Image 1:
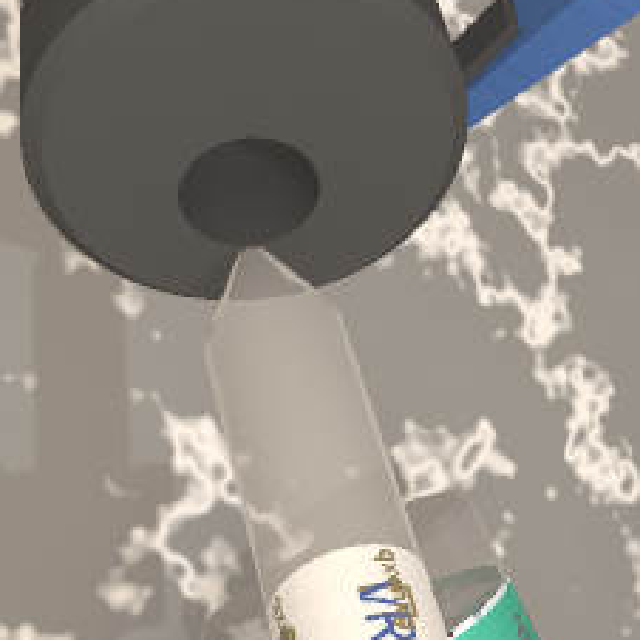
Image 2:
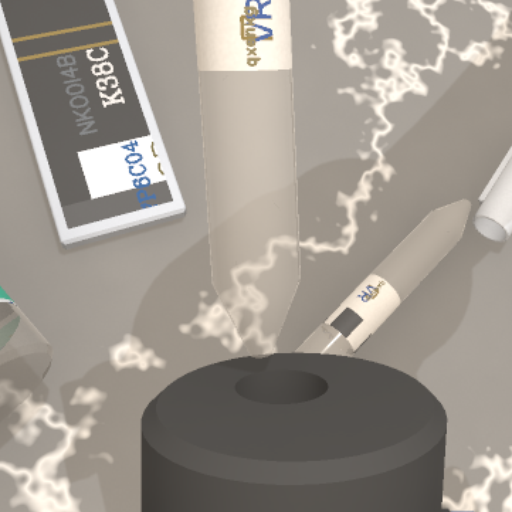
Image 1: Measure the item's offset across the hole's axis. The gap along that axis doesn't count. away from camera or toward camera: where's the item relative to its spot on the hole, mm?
away from camera, 7 mm
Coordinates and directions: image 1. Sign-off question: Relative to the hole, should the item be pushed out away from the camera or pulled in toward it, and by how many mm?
In toward the camera, 7 mm
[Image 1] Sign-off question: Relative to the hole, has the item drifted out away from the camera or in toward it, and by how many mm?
Out away from the camera, 7 mm
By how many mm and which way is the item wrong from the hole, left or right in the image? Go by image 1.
1 mm left
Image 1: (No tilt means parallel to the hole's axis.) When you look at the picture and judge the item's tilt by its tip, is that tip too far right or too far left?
The tip is too far left.
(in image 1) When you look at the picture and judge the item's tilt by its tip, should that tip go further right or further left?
The tip should go further right.
